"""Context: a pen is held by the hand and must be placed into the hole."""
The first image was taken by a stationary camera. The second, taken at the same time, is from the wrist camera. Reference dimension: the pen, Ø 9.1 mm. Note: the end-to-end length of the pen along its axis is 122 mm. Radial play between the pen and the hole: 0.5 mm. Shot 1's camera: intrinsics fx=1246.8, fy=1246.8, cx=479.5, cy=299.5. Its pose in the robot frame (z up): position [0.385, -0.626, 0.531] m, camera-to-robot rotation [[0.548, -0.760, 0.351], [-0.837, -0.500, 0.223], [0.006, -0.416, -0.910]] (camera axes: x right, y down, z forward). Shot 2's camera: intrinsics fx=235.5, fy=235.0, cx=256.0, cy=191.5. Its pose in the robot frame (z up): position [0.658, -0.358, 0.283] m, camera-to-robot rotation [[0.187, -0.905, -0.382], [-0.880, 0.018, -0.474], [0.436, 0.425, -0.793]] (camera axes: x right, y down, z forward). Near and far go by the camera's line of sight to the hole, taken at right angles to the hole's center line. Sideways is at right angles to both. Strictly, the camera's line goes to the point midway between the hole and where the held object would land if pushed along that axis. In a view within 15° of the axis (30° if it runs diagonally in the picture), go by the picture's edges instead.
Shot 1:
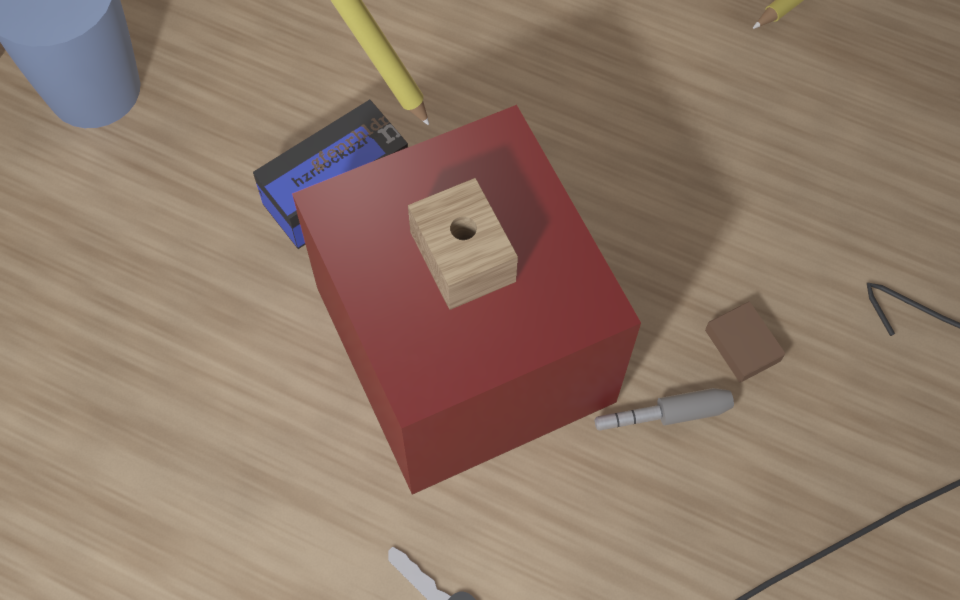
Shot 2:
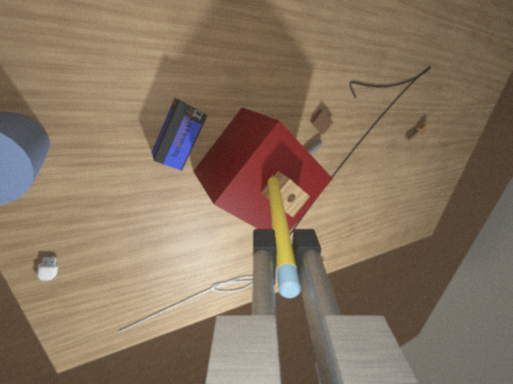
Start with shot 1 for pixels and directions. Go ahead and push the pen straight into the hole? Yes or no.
No. Swing the pen's tail end 23° right and 12° to the near side, pivoting on its leading end. Move the pen 12.0 mm right and 42.0 mm to the near side. Then push it straight in.
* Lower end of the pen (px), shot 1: [428, 123]
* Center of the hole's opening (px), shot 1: [463, 228]
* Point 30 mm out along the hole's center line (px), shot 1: [462, 189]
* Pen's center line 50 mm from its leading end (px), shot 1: [368, 34]
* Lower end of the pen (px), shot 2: [272, 175]
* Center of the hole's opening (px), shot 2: [291, 198]
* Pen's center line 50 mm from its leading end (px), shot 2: [276, 204]
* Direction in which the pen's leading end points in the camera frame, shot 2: [0.00, -0.45, 0.89]
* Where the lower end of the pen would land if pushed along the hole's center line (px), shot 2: [267, 172]
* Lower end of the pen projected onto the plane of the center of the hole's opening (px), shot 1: [428, 134]
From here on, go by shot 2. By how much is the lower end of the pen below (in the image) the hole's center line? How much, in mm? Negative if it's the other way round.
-5.5
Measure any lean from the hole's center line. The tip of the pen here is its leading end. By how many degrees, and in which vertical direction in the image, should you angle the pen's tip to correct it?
16° down
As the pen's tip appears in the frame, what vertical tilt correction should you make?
Tip tilted down
